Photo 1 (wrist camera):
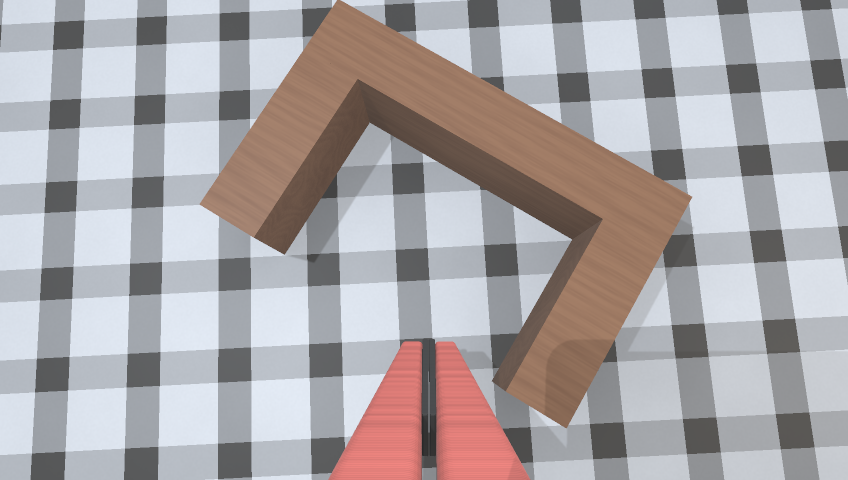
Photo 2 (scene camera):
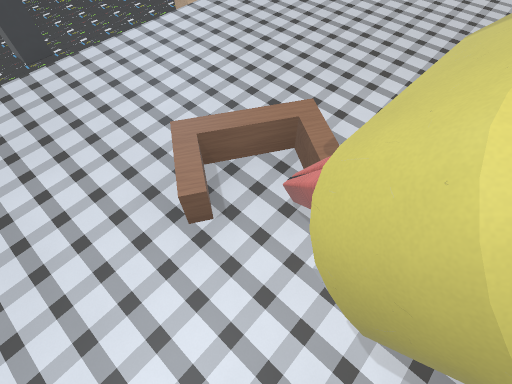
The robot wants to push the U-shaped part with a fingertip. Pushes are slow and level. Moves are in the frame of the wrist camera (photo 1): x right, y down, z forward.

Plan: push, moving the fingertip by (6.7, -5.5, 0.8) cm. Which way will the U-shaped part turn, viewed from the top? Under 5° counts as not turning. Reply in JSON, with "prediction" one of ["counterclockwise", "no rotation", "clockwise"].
{"prediction": "counterclockwise"}

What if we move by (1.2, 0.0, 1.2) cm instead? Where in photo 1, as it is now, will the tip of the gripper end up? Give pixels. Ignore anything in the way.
(473, 349)

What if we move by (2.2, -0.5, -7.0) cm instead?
(613, 430)

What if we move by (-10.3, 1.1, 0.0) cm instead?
(2, 403)

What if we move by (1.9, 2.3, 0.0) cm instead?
(506, 453)
